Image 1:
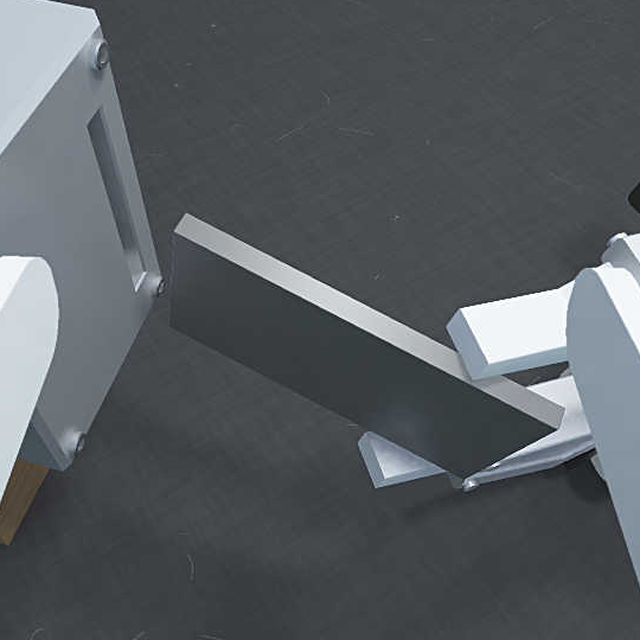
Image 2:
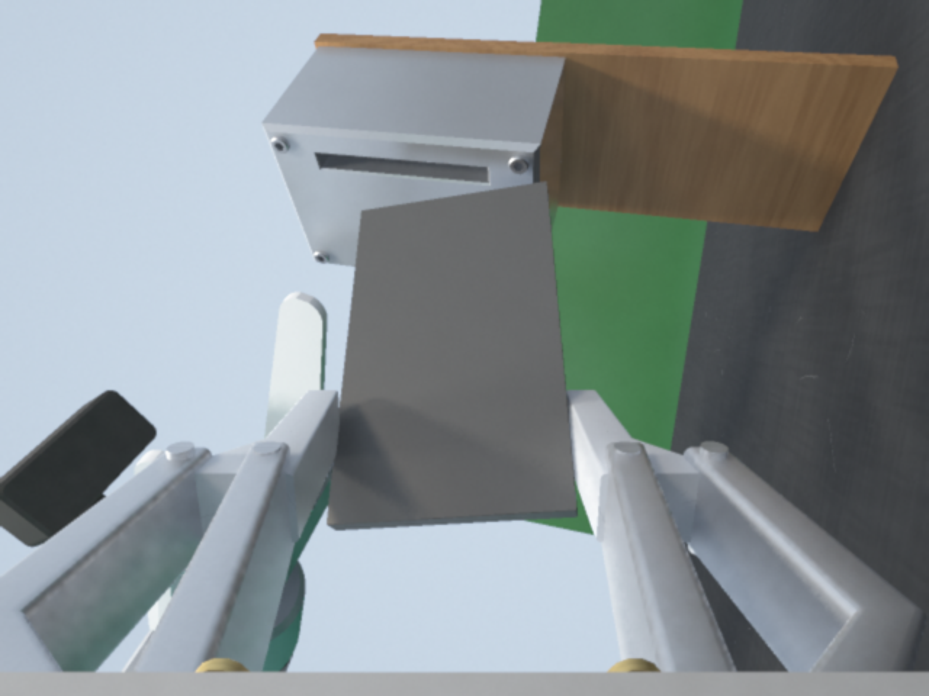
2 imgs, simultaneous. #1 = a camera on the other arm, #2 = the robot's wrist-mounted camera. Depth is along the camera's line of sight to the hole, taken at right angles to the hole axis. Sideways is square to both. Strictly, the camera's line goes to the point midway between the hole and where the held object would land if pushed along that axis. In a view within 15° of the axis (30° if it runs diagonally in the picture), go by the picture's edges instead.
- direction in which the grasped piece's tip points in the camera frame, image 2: [0.00, -0.86, 0.50]
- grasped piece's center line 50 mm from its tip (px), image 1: (360, 371)
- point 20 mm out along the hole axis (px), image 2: (379, 213)
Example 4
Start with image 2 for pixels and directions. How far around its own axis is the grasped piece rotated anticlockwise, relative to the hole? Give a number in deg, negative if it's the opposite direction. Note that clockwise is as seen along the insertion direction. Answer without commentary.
7
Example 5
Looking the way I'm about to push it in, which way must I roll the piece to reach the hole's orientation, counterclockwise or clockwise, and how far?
Clockwise, 7°.
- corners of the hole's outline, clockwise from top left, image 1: (101, 107), (145, 272), (136, 289), (88, 126)
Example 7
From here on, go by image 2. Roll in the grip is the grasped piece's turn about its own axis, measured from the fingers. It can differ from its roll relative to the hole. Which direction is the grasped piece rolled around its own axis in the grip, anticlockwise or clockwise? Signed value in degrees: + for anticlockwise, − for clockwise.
12
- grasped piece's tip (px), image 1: (176, 276)
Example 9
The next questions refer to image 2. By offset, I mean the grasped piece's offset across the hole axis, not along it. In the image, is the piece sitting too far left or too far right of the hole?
Right
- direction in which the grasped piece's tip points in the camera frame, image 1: [-0.89, -0.46, 0.03]
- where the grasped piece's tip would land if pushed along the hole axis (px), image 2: (463, 177)
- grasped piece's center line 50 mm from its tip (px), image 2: (451, 356)
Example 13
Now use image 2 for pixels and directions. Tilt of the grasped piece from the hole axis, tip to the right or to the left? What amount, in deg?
left, 15 deg
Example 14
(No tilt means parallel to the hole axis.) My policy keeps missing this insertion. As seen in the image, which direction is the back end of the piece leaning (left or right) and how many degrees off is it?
Right, 15 degrees
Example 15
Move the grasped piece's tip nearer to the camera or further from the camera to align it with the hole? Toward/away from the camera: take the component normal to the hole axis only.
further
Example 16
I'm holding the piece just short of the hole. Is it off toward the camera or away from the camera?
It's off toward the camera.
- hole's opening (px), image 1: (120, 209)
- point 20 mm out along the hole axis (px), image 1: (204, 229)
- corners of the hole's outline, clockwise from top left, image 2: (316, 153), (487, 168), (488, 184), (320, 169)
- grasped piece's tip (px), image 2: (453, 202)
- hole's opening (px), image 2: (400, 168)
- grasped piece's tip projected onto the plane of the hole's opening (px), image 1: (133, 266)
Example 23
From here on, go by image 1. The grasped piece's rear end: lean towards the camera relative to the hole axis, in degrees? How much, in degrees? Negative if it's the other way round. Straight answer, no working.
-7
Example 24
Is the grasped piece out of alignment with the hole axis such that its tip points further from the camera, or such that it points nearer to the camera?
nearer
